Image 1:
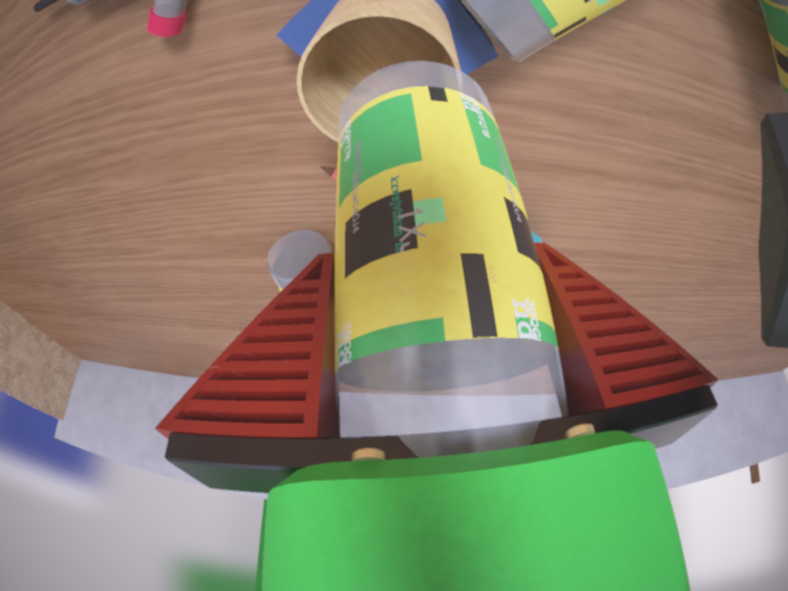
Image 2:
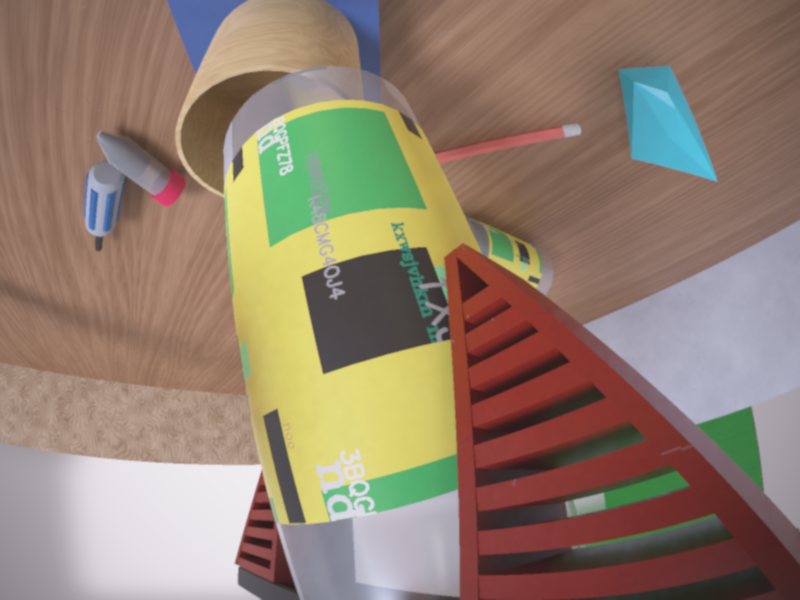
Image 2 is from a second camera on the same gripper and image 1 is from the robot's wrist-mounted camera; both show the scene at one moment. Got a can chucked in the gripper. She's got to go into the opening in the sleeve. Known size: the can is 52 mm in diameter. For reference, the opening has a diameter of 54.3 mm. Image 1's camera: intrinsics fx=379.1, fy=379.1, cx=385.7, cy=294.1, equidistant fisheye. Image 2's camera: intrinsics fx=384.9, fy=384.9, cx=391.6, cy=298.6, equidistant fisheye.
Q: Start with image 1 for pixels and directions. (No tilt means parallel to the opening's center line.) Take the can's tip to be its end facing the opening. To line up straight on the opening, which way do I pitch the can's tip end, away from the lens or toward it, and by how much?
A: Away from the lens, 7°
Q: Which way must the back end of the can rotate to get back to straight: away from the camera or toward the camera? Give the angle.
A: Toward the camera, 7°
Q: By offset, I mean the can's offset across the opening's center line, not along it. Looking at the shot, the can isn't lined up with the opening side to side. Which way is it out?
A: Right
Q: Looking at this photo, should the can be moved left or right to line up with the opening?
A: It should be moved left.
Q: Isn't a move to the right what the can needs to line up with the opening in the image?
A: No
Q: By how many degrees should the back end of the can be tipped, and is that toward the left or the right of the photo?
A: 7°, toward the left.
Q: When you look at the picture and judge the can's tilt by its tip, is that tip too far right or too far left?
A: The tip is too far left.
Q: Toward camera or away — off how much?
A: 8.8 mm away from the camera.
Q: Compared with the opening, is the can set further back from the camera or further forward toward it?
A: Further back
